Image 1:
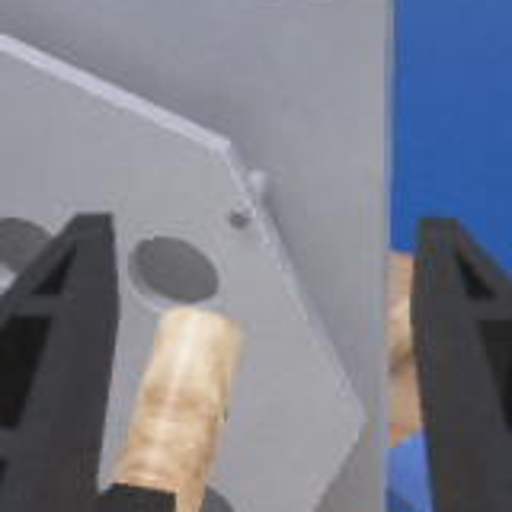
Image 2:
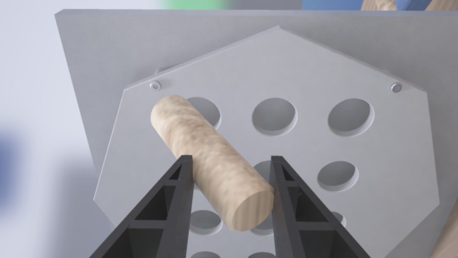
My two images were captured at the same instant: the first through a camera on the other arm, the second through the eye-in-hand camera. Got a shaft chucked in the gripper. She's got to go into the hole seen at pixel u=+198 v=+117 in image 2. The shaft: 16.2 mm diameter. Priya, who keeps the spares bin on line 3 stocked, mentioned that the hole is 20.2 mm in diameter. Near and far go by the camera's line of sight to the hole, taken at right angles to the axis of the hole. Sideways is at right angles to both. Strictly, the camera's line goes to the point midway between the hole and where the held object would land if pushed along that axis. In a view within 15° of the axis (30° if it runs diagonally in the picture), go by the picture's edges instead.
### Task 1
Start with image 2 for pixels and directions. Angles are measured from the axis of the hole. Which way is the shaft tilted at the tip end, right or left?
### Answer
Left
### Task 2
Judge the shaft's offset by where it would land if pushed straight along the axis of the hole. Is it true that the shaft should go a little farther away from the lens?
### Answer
Yes
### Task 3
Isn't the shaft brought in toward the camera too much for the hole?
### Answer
Yes
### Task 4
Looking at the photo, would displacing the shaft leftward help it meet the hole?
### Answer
No
